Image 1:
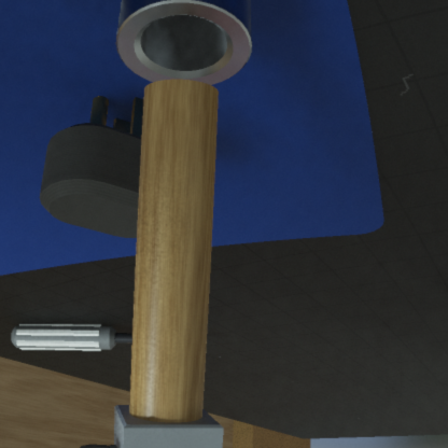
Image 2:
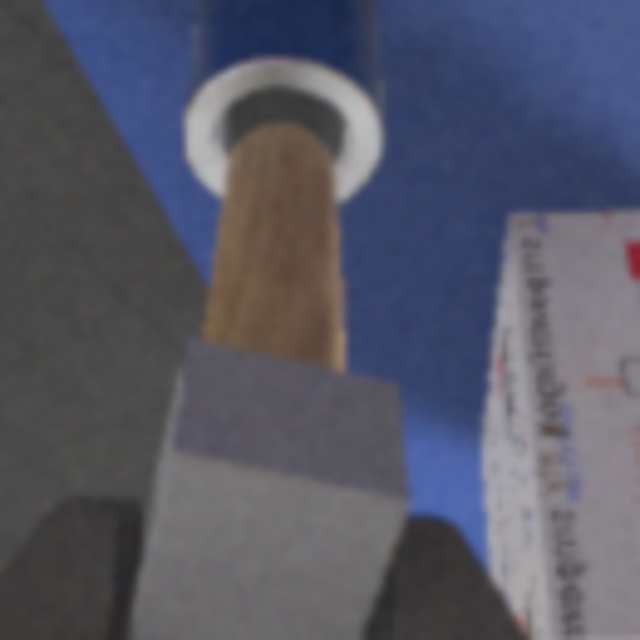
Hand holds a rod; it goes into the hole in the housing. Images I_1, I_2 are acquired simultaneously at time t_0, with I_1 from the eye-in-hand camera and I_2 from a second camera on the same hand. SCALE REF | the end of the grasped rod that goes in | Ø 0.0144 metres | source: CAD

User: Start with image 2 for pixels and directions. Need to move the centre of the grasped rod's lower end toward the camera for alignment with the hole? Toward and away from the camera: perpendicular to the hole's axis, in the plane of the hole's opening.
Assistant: no

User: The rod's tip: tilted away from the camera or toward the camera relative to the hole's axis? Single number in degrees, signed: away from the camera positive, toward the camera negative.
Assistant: 21

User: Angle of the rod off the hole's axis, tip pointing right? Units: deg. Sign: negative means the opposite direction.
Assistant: 0
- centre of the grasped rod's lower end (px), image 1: (181,91)
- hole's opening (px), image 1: (183,48)
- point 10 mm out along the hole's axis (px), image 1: (181,84)
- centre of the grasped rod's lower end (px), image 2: (280,177)
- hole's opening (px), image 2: (282,143)
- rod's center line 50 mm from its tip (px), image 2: (272,367)
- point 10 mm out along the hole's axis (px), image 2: (279,194)
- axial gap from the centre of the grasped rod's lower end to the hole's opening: 9.5 mm
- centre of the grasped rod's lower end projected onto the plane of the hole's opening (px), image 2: (282,128)
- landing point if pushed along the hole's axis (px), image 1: (183,56)
